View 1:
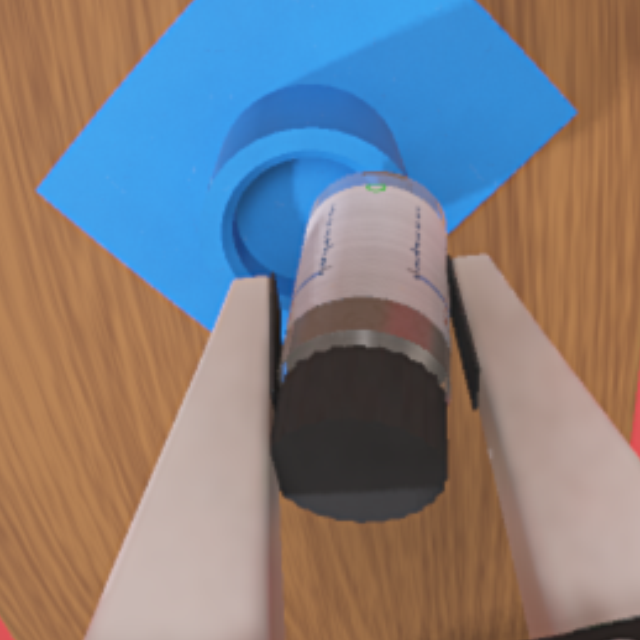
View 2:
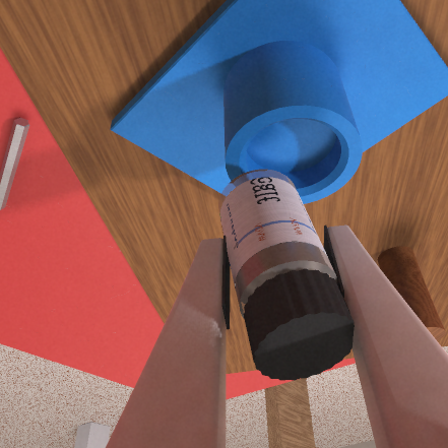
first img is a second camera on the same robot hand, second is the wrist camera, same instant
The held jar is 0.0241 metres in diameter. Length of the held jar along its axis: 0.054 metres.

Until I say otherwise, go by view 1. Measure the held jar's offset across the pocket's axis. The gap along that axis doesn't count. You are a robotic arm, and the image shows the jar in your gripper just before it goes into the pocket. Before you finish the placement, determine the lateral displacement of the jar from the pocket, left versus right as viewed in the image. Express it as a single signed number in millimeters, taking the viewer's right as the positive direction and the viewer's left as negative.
+12.6 mm

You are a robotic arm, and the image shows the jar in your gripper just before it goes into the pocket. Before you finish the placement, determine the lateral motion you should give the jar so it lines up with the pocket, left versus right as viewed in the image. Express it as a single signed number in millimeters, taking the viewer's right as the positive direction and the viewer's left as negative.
-12.6 mm

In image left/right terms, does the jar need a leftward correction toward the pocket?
Yes

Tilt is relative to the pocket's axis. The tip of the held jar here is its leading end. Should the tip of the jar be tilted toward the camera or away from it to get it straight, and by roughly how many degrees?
Away from the camera, 12°

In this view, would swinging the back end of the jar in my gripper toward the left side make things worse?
Yes

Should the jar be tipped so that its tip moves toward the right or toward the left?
Its tip should move toward the left.

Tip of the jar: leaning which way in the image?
Right

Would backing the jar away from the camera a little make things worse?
No

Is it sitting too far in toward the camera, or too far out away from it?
Too far in toward the camera

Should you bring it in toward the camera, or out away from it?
Out away from it
